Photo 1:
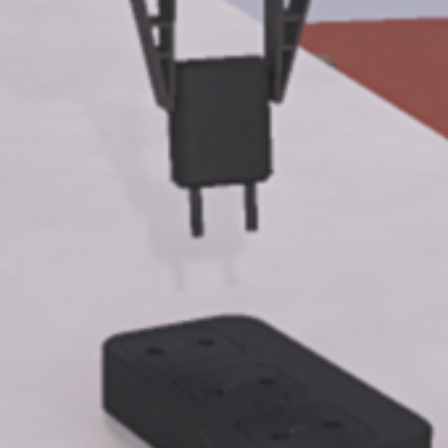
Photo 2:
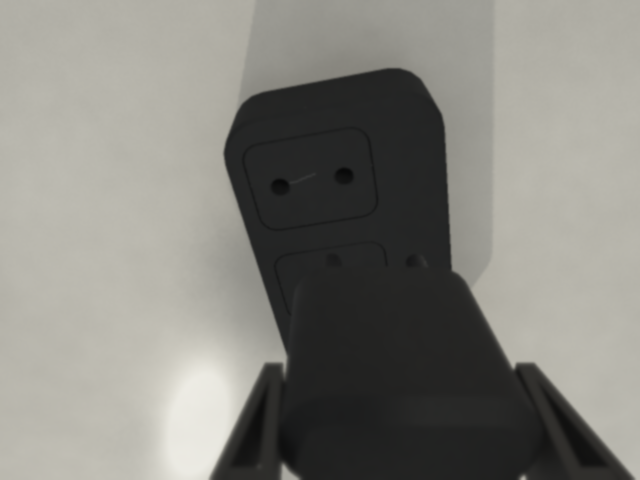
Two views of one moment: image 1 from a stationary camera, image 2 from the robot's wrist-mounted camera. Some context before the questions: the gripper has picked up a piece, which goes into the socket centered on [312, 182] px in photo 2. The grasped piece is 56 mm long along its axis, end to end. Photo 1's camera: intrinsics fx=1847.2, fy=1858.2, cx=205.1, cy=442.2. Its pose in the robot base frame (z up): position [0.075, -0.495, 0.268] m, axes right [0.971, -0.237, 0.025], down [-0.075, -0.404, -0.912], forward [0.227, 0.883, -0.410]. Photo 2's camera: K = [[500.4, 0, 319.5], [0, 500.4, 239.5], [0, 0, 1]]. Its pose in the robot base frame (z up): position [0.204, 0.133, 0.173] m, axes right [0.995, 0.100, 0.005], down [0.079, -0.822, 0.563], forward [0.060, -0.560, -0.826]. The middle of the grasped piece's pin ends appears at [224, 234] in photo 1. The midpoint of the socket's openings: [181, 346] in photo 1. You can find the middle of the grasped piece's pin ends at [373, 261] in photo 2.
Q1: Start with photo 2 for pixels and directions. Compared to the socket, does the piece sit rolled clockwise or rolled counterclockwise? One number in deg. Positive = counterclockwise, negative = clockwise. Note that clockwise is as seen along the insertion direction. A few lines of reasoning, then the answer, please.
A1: Across its tip, its midline runs from [322, 261] to [424, 261]
Matched to the socket, that would run from [323, 269] to [423, 253]
So it's rolled about 11° clockwise
Answer: -11
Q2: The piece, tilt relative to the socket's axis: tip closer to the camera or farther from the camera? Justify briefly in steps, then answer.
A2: Tip at [373, 261]
50 mm back along its center line: [405, 421]
If it were straight, that would be at [405, 466]
The difference has a component of 38.8 px closer to the camera
At about 4.19 px/mm, that's 38.8 / 4.19 = 9.3 mm
Its tail end leans asin(9.3 / 50) = 11° that way, so its tip points farther from the camera
Answer: farther
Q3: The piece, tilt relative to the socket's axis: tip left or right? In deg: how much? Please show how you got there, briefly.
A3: Tip at [373, 261]
50 mm back along its center line: [405, 421]
If it were straight, that would be at [405, 466]
The difference has a component of 0.1 px left
At about 7.1 px/mm, that's 0.1 / 7.1 = 0.0 mm
Its tail end leans asin(0.0 / 50) = 0° that way
Answer: 0°
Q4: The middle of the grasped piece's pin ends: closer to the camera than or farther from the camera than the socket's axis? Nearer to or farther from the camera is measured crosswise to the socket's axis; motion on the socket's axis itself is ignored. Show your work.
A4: Photo 2: tip at [373, 261], socket at [312, 182]
Photo 1: tip at [224, 234], socket at [181, 346]
Let g be the gap along the axis, d the offset away from photo 2's camera, and s the offset to the right in photo 2
s ≈ 14.2 mm
In photo 2 it looks 17.7 mm out along the axis: 0.47 g + 0.88 d - 0.09 s = 17.7
In photo 1 it looks 36.8 mm out along the axis: 0.93 g - 0.33 d + 0.15 s = 36.8
Solving: g = 37.8 mm, d = 1.4 mm
Answer: farther
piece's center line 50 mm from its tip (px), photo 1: [217, 78]
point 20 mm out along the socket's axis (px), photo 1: [182, 289]
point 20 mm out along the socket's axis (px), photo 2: [311, 218]
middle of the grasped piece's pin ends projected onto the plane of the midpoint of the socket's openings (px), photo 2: [361, 183]
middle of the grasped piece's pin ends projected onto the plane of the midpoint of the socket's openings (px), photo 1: [221, 342]
